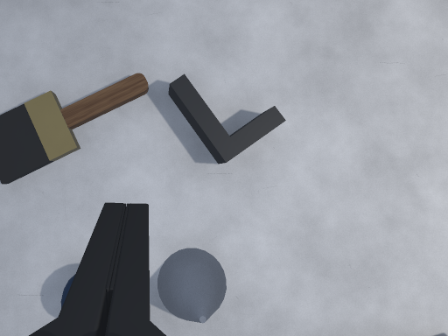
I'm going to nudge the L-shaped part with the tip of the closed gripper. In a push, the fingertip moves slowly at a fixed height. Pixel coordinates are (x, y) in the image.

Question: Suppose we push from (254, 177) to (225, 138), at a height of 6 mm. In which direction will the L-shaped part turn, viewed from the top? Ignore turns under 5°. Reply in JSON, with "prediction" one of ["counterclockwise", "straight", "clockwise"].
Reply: {"prediction": "straight"}
